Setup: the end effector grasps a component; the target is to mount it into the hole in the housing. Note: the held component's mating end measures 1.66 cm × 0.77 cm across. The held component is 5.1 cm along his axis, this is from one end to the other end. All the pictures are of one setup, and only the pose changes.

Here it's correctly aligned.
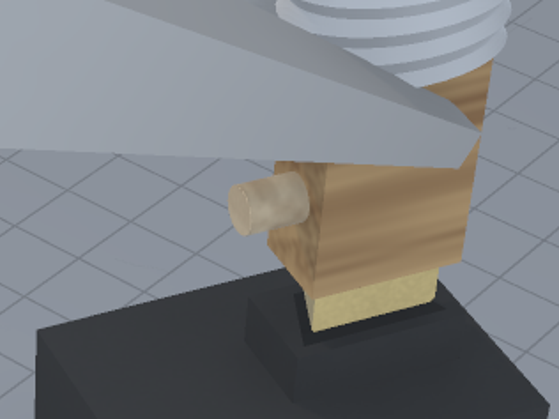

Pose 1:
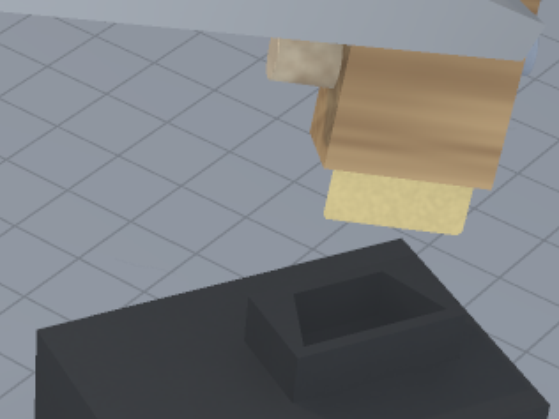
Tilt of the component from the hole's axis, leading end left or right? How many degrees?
6 degrees left
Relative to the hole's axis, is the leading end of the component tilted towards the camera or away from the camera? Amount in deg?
15 degrees towards
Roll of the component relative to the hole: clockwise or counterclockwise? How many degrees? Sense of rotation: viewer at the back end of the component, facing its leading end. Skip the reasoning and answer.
21 degrees clockwise
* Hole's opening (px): (357,304)
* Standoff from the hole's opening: 12 mm

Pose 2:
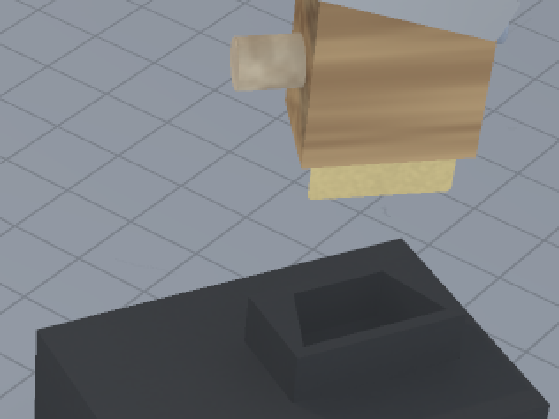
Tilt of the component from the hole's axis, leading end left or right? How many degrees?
1 degree left
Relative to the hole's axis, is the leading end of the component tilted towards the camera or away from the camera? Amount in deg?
7 degrees away
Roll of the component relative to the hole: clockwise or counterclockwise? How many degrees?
17 degrees clockwise
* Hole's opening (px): (357,304)
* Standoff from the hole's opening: 19 mm

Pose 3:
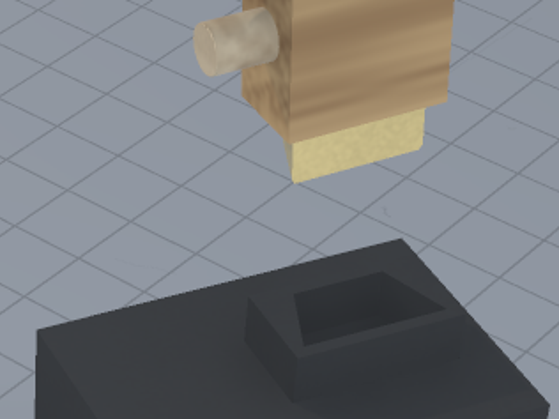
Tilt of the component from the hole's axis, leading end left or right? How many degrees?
4 degrees right
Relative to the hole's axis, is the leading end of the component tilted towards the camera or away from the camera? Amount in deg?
2 degrees towards
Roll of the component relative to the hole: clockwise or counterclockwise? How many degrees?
0 degrees
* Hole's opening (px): (357,304)
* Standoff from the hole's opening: 23 mm

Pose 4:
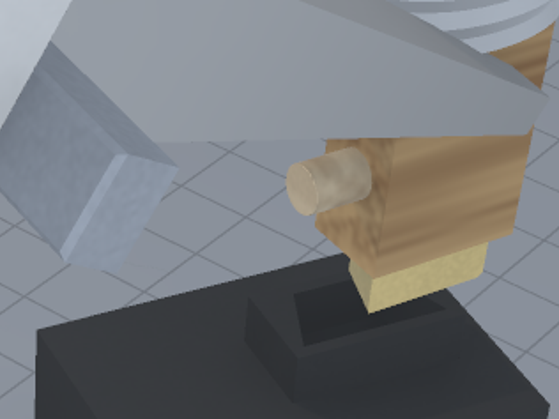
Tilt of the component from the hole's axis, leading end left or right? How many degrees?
1 degree left
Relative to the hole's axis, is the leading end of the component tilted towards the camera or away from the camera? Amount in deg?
2 degrees towards
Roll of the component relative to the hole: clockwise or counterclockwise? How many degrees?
7 degrees counterclockwise
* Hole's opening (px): (357,304)
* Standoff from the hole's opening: 7 mm

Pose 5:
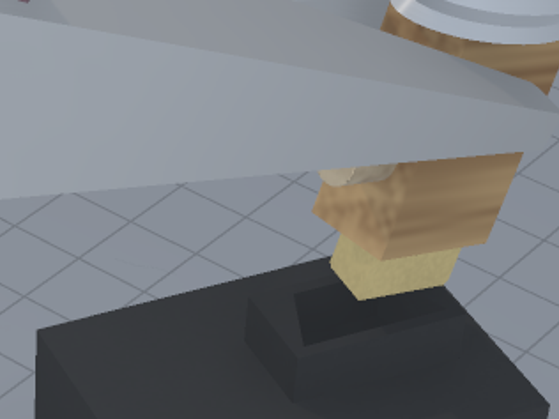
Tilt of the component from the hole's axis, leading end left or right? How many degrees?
13 degrees left
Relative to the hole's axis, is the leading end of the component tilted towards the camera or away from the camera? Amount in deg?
12 degrees towards
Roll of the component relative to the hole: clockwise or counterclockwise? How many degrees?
16 degrees counterclockwise
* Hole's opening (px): (357,304)
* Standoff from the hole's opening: 3 mm

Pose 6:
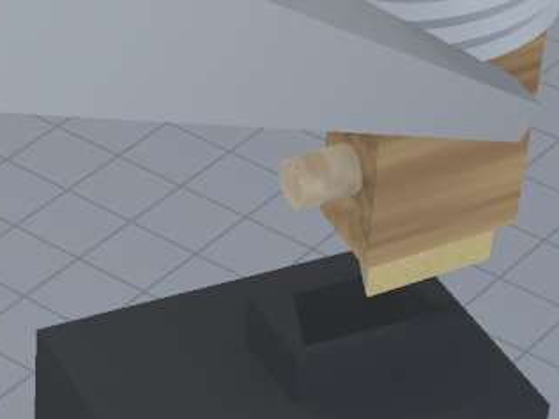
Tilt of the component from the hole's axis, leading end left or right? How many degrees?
1 degree right
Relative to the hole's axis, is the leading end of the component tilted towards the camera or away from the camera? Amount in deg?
6 degrees away
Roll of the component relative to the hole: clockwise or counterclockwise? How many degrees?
0 degrees
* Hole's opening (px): (357,304)
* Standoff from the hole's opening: 5 mm

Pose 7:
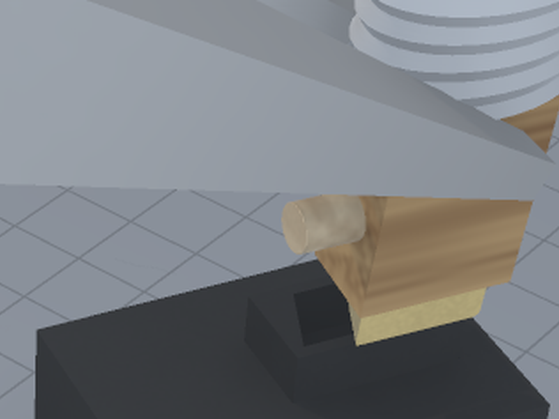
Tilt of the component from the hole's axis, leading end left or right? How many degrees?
4 degrees left
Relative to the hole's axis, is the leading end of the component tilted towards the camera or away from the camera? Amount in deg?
5 degrees away
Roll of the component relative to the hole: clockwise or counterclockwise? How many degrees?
0 degrees
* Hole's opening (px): (357,304)
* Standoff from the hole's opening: 3 mm
